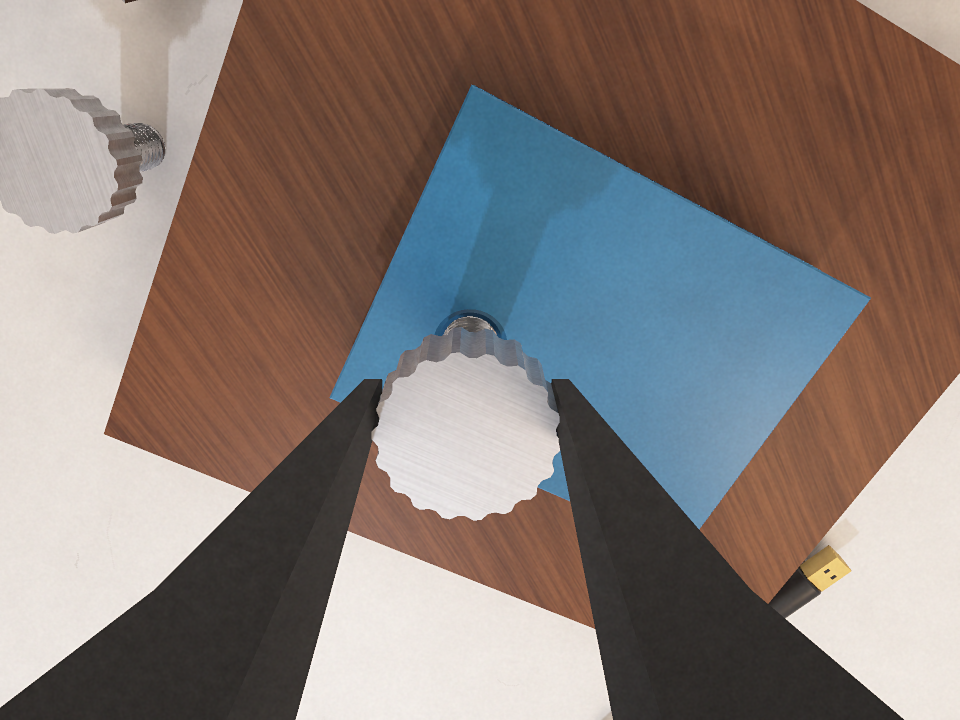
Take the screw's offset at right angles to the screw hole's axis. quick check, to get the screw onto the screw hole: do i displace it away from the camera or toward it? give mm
away from the camera, 0.7 mm
